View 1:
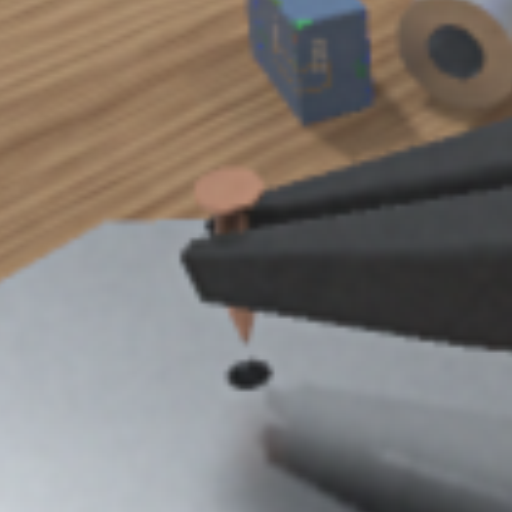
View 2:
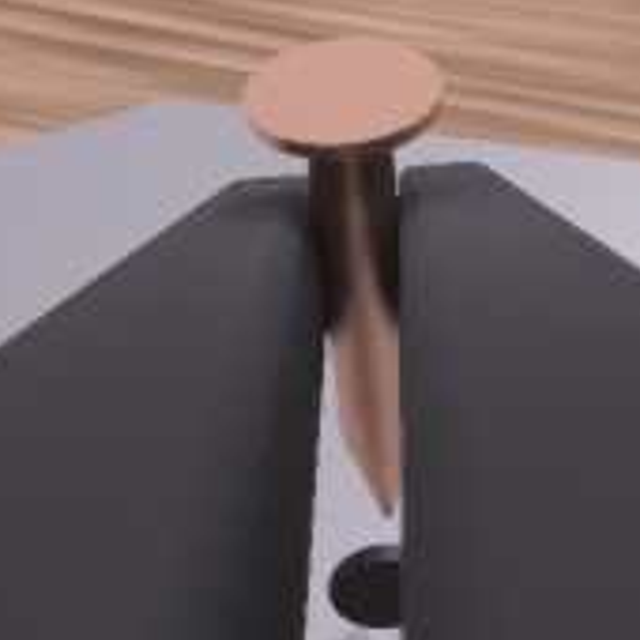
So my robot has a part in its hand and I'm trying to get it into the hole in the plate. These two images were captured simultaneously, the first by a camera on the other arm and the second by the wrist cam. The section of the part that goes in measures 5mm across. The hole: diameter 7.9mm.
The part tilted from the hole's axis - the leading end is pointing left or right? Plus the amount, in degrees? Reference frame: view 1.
0°

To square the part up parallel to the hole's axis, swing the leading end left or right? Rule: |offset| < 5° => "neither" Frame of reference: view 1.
neither

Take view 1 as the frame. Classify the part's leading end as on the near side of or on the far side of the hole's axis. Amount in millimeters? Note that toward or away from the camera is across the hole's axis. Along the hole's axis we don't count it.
far side, 0.6 mm
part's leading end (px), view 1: (246, 343)
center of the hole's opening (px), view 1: (249, 374)
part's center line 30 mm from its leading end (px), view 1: (230, 200)
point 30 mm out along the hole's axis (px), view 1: (232, 234)
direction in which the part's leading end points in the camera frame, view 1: [0.00, 0.83, 0.56]
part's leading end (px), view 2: (388, 513)
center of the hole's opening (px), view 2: (385, 585)
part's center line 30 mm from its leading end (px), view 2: (346, 127)
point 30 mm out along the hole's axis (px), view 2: (345, 222)
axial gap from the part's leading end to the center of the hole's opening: 6.4 mm
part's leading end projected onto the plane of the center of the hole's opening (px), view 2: (395, 582)
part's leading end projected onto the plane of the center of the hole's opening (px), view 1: (250, 371)

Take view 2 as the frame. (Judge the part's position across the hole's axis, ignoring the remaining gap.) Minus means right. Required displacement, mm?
0.7 mm

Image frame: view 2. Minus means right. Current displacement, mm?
-0.7 mm
